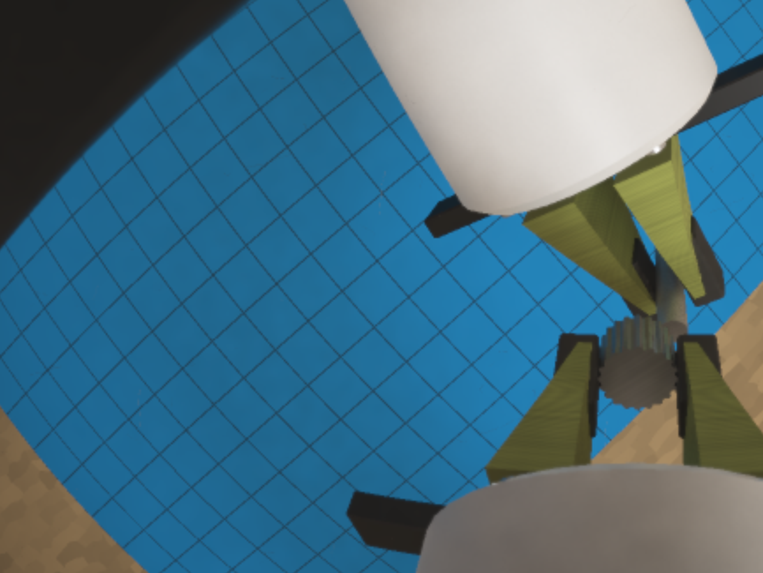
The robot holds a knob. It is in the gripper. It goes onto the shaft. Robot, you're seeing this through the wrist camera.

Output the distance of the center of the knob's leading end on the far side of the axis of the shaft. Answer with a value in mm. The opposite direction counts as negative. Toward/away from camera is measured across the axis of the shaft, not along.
0.5
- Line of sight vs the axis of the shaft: 43°

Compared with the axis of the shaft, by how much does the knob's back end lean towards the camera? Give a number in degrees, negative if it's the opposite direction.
11

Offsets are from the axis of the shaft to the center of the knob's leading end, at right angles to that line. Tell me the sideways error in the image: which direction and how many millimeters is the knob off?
Left, 8.2 mm
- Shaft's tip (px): [672, 332]
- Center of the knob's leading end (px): [637, 346]
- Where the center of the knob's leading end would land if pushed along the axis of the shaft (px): [637, 334]
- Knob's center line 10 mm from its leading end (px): [637, 371]

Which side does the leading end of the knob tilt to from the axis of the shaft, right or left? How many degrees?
1° left
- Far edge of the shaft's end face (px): [672, 342]
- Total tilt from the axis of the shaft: 11°
